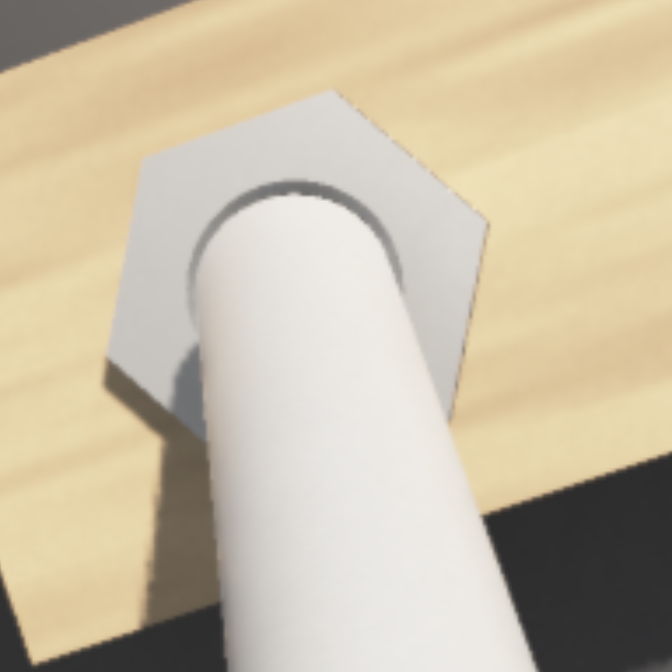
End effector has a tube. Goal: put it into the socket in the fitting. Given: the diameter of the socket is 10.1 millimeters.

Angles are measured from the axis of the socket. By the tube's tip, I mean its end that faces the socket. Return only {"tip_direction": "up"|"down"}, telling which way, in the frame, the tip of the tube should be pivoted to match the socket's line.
{"tip_direction": "down"}

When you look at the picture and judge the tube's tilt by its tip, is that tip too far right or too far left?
The tip is too far left.

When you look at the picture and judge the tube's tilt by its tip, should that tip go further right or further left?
The tip should go further right.
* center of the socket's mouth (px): [294, 289]
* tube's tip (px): [293, 291]
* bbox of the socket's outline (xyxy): [198, 191, 391, 386]
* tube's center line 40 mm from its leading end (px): [355, 574]
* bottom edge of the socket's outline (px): [293, 386]
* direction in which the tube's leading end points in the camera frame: [0.01, -0.29, 0.96]
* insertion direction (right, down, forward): [0.17, -0.04, 0.98]
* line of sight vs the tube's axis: 15°

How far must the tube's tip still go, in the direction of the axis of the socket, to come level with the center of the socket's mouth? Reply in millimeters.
Unclear when looking along the axis: about 0 to 16 mm. A side view would help.
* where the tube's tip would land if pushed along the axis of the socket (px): [311, 291]
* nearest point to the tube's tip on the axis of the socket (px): [275, 289]
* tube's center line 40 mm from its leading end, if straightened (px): [173, 291]
